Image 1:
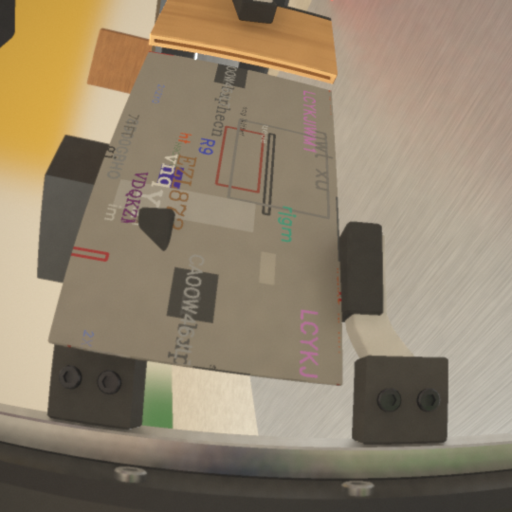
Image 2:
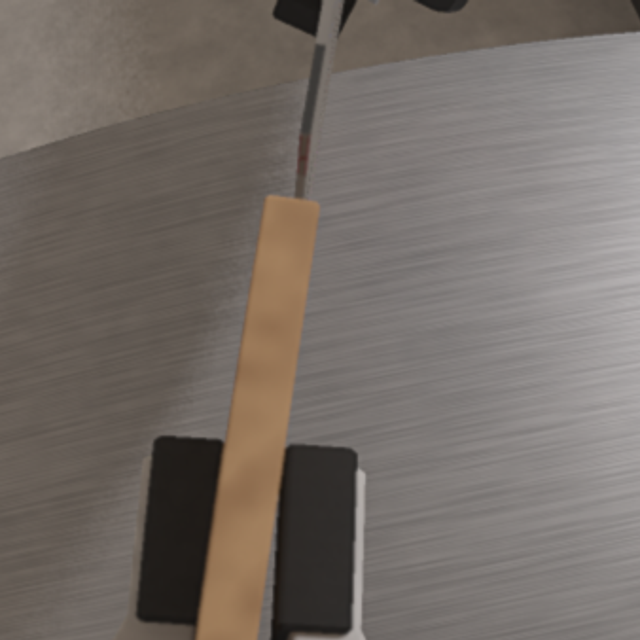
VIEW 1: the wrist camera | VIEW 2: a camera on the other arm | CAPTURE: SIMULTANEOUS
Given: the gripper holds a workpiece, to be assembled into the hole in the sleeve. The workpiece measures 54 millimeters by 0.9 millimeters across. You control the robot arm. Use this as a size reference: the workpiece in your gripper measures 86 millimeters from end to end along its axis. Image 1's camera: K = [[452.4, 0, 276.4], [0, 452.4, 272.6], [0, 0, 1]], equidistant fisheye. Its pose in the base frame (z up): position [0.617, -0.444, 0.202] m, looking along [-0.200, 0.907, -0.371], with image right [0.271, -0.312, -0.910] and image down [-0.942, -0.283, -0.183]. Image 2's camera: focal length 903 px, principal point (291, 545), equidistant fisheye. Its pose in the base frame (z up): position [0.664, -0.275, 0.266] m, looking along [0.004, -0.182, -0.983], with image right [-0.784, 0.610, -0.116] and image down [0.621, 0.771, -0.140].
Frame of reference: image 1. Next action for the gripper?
It's lined up and straight, so slide it straight in.
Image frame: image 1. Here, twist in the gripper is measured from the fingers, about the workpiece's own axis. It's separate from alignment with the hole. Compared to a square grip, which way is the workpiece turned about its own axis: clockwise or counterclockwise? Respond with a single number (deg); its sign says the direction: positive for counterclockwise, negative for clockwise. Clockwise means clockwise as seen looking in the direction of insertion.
-11
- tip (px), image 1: (241, 69)
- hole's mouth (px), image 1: (243, 57)
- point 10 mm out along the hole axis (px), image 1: (240, 75)
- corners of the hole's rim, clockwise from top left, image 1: (157, 39), (328, 76), (327, 79), (157, 42)
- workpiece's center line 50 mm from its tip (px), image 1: (219, 204)
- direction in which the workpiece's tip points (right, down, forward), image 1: [0.04, -0.87, 0.50]
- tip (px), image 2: (293, 255)
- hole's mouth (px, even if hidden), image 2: (284, 311)
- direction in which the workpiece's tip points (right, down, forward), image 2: [-0.15, 0.99, -0.06]
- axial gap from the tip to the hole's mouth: 6.6 mm
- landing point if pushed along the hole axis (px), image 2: (285, 311)
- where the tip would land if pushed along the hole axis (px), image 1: (243, 57)
